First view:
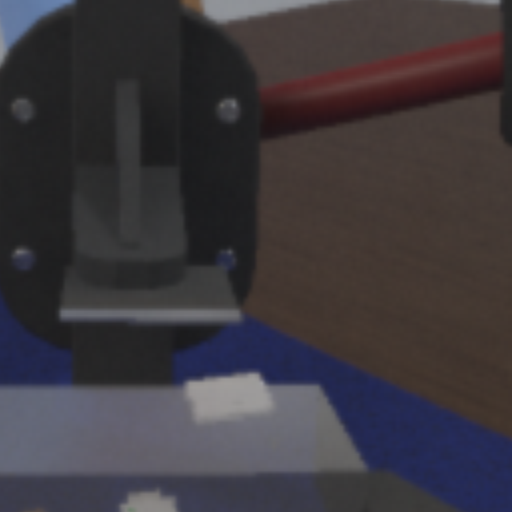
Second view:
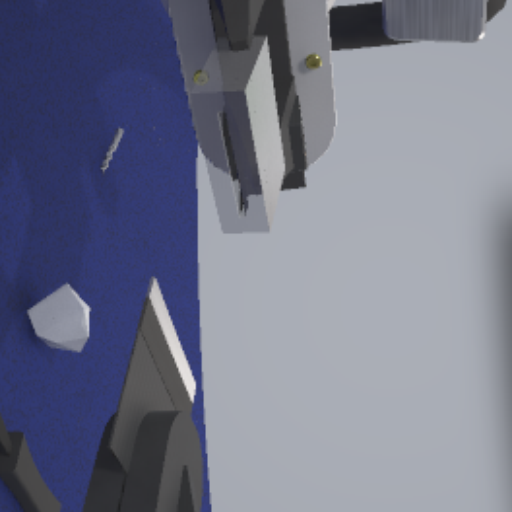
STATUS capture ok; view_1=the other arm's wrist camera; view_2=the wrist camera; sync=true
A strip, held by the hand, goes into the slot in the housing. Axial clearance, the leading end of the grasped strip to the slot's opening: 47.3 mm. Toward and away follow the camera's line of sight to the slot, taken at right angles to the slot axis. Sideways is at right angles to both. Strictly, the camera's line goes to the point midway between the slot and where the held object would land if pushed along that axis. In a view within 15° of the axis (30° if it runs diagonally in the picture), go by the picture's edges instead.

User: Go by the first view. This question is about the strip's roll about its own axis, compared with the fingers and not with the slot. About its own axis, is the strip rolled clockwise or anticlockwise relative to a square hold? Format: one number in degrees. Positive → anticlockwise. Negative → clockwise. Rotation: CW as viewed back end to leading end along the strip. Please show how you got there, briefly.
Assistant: Across its leading end, its midline runs from [62, 319] to [238, 320]
Square in the fingers, that would run from [62, 319] to [238, 320]
So it's rolled about 0°
So: 0
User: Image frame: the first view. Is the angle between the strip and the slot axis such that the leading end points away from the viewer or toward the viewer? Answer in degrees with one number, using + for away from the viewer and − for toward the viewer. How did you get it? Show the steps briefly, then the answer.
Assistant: Leading end at [150, 320]
10 mm back along its center line: [148, 300]
If it were straight, that would be at [148, 303]
The difference has a component of 3.6 px toward the viewer
At about 6.37 px/mm, that's 3.6 / 6.37 = 0.6 mm
Its back end leans asin(0.6 / 10) = 3° that way, so its leading end points away from the viewer
So: 3
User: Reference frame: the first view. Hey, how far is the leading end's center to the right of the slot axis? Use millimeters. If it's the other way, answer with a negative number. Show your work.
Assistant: Leading end at [150, 320], slot at [142, 436]
Gap along the axis ≈ 47.3 mm
Pushed straight in, it lands at [168, 434]
Its miss has a component of 26.0 px to the right
Scale that way ≈ 9.66 px/mm
Offset = 26.0 / 9.66 = 2.7 mm
So: 2.7
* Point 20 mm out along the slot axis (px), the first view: [137, 379]
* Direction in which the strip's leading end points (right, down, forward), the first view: [-0.04, 0.11, -0.99]
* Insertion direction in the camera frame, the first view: [-0.03, 0.06, -1.00]
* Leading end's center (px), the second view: [175, 335]
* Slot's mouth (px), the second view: [232, 167]
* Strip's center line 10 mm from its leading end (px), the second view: [164, 386]
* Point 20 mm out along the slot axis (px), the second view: [211, 231]
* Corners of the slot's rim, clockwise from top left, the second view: [218, 113], [224, 113], [245, 216], [239, 216]
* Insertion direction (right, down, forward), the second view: [0.03, -0.74, 0.67]
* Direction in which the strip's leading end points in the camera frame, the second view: [-0.02, -0.73, 0.68]
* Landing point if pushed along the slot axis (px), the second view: [231, 157]
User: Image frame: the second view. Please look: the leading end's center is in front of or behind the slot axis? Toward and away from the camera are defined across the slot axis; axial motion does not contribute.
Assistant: In front
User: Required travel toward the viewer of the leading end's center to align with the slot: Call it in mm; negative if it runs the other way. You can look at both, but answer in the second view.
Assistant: -2.5
